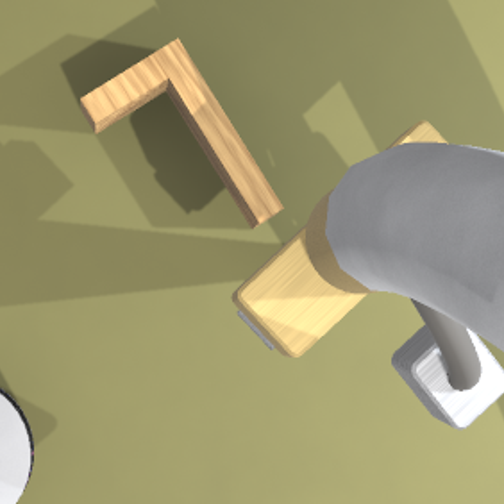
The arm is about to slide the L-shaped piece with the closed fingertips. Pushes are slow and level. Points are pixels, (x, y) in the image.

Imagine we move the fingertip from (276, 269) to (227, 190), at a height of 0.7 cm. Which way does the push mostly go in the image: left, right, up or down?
up

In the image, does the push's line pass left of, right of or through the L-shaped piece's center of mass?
Through it

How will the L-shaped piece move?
It slides along with almost no turn.
